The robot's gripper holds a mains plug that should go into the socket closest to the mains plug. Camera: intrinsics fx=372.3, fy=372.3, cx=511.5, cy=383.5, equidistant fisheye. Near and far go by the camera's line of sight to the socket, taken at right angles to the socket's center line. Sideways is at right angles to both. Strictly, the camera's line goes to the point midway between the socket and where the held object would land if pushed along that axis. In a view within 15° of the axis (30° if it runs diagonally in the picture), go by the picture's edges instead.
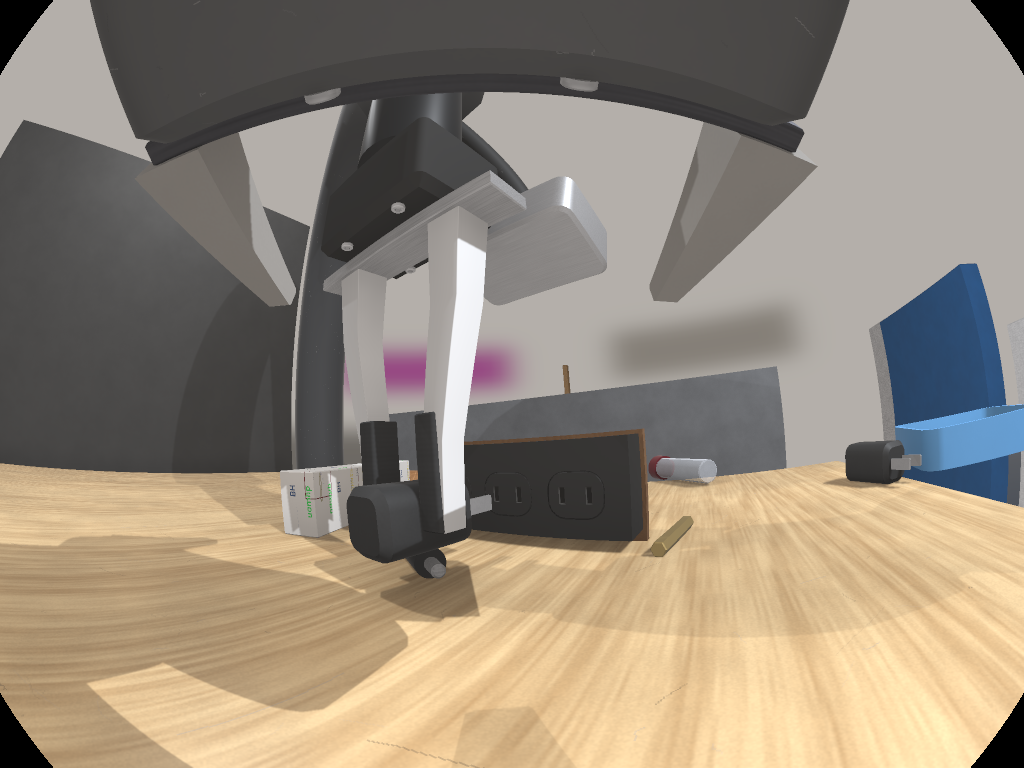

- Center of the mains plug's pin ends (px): (479, 501)
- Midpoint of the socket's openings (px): (507, 494)
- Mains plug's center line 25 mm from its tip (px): (436, 511)
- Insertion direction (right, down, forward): [0.54, 0.10, 0.83]
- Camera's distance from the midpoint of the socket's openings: 17.9 cm
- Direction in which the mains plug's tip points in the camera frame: [0.58, 0.09, 0.81]
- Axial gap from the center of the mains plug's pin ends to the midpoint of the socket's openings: 2.16 cm
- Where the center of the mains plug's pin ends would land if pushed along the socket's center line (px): (507, 494)
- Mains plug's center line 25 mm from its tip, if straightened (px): (438, 511)

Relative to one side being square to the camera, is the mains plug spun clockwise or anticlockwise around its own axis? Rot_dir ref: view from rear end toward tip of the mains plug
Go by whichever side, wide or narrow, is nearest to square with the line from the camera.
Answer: Clockwise

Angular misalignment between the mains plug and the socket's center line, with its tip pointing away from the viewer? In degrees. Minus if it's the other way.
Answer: -2.3

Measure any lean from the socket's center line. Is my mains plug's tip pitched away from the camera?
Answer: No.

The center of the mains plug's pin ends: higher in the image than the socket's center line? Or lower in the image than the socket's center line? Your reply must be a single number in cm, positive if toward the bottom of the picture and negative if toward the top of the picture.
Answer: 0.00

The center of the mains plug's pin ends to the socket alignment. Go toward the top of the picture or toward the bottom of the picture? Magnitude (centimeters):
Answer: 0.00 cm
